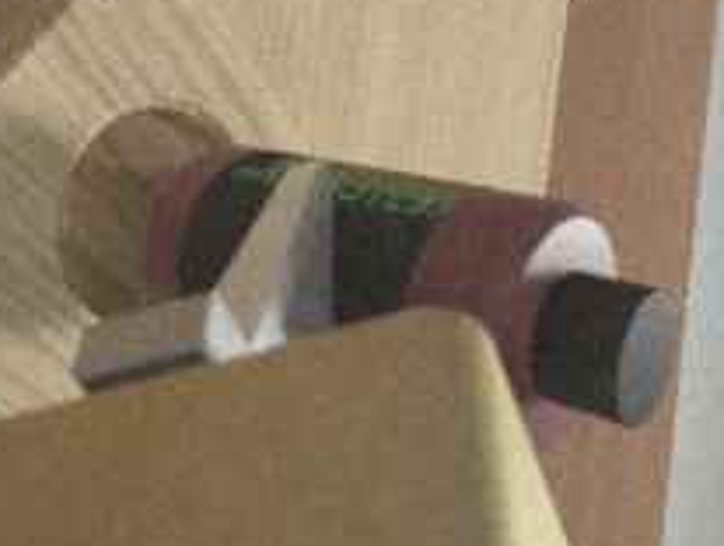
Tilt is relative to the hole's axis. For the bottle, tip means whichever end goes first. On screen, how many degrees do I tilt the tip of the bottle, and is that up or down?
6°, down
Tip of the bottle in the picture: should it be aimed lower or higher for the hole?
lower
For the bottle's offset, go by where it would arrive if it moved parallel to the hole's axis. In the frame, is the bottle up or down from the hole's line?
It's down from the line in the frame.
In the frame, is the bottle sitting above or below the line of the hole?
Below
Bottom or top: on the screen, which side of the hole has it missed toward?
bottom
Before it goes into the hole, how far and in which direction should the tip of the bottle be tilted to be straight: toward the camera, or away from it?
3° toward the camera
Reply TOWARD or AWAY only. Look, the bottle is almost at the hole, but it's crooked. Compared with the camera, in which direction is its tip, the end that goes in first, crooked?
AWAY
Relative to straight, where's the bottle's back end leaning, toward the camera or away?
It's leaning toward the camera.
